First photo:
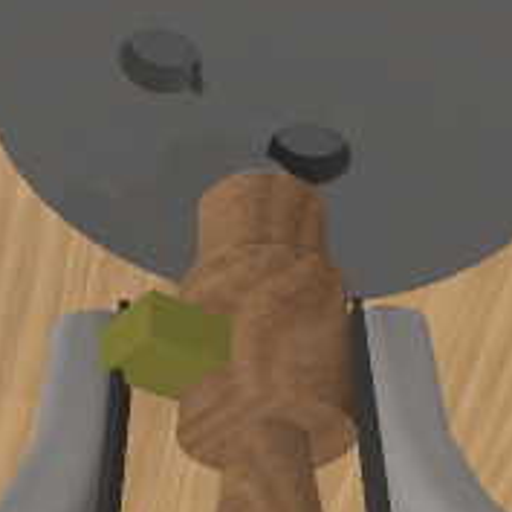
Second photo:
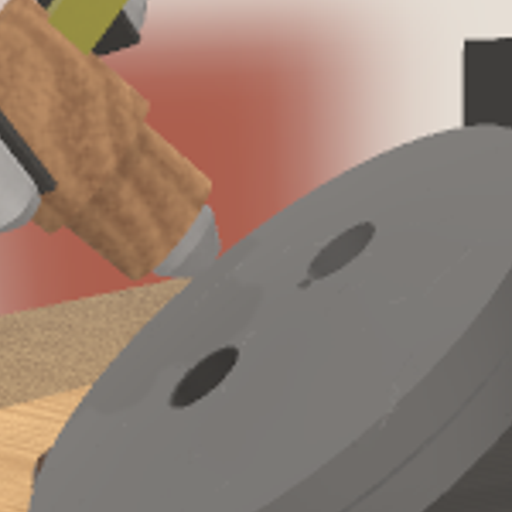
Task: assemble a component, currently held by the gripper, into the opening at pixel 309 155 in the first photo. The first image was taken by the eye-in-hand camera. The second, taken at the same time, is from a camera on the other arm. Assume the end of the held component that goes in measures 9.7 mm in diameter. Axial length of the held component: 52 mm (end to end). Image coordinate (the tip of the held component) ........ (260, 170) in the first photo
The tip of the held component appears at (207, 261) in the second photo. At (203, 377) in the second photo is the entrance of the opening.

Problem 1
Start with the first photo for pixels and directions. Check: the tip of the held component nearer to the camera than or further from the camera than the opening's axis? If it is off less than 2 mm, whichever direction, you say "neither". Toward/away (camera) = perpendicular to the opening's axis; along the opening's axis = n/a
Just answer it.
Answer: Nearer
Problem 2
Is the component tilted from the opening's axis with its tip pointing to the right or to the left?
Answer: Left
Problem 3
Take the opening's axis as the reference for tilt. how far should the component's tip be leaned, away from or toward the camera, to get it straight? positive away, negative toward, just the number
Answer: +7.7°
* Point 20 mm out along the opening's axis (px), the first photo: (296, 276)
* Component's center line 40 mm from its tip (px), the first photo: (268, 500)
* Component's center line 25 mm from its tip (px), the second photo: (33, 114)
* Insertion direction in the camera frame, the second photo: [0.59, 0.64, 0.49]
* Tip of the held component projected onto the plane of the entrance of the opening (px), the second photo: (264, 333)
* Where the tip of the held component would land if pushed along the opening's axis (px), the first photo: (269, 106)
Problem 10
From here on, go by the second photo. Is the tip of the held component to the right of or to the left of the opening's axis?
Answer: Right
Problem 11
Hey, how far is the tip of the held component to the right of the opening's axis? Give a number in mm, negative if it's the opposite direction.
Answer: +9
